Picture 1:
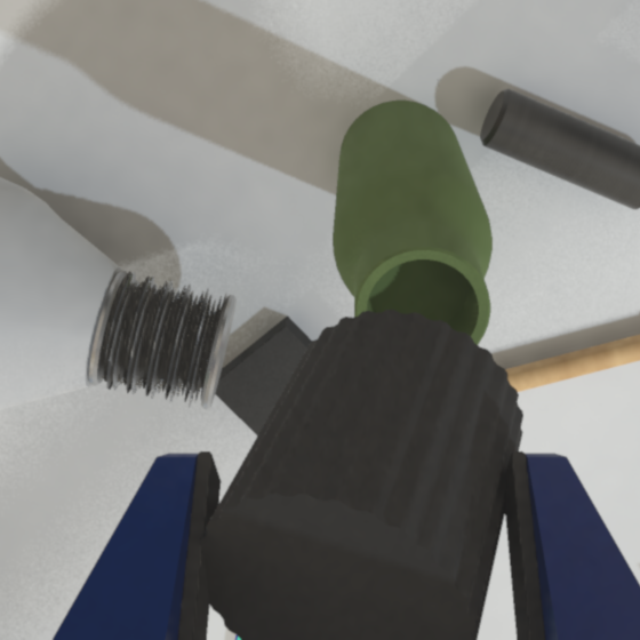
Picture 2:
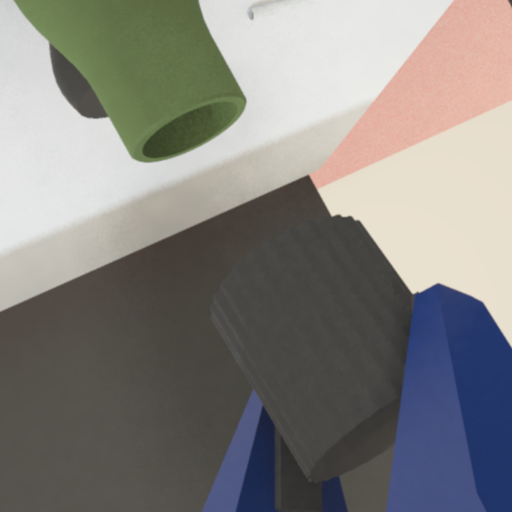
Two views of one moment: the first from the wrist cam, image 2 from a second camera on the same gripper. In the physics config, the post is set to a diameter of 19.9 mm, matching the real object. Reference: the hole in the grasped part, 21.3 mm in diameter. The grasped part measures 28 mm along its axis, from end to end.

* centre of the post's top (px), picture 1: [422, 311]
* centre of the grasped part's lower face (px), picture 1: [407, 405]
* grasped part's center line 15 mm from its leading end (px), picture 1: [371, 499]
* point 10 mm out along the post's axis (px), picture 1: [427, 342]
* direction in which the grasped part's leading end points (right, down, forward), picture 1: [0.29, -0.47, 0.84]
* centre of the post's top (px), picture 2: [190, 130]
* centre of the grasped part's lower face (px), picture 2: [290, 275]
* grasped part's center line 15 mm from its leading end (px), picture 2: [341, 353]
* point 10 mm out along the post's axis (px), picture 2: [222, 187]
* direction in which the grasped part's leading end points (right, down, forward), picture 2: [-0.54, -0.78, 0.32]
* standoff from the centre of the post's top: 27 mm
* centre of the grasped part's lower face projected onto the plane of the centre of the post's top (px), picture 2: [203, 118]
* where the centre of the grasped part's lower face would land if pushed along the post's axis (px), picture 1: [398, 309]
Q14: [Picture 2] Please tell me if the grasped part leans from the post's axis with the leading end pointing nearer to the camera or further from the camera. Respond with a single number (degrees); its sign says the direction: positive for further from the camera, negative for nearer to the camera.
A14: 20
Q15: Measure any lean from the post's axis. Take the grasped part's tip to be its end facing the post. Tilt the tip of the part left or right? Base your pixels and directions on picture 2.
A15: Right
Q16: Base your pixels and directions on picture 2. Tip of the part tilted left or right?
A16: Left
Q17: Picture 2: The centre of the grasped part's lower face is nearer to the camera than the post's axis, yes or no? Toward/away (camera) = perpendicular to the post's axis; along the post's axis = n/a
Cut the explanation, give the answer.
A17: yes
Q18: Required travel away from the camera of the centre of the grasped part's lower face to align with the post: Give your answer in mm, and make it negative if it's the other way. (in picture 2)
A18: 2
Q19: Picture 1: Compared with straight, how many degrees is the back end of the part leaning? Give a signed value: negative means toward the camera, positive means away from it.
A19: +9°
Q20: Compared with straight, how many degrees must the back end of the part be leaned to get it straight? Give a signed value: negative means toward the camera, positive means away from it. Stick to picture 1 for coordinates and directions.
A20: -9°
